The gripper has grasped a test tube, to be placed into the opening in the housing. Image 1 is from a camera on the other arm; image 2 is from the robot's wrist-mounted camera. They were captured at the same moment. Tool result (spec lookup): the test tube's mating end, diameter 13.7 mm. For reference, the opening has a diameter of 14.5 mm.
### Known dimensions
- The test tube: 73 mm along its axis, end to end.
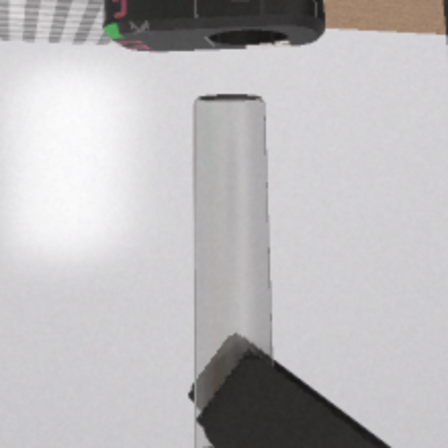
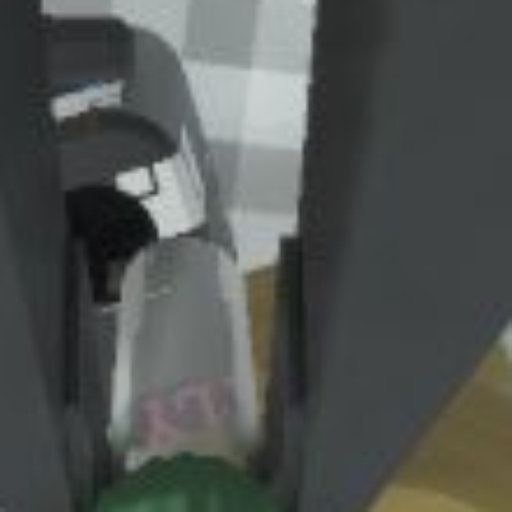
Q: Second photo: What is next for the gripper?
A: Shift the test tube 9.9 mm to the left and 1.6 mm nearer to the camera. Then slide it straight in.
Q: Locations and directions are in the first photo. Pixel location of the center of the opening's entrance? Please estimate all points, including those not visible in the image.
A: (248, 37)
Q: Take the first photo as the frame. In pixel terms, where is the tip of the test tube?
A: (229, 98)
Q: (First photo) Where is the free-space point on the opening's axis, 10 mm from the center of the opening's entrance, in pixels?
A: (249, 92)
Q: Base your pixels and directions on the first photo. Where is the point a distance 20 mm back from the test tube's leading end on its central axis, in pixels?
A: (230, 208)
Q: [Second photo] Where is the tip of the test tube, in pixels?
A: (183, 293)
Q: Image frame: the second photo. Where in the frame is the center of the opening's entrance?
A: (97, 245)
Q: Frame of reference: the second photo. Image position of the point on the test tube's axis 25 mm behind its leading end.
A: (184, 380)
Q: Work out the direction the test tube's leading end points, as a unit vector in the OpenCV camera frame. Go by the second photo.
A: [0.00, -0.50, 0.87]
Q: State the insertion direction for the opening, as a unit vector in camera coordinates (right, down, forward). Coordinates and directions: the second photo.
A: [0.00, -0.50, 0.87]
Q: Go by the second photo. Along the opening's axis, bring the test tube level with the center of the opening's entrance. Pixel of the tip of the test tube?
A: (182, 264)
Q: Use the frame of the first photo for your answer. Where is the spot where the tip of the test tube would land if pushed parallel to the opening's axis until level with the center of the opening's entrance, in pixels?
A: (228, 47)
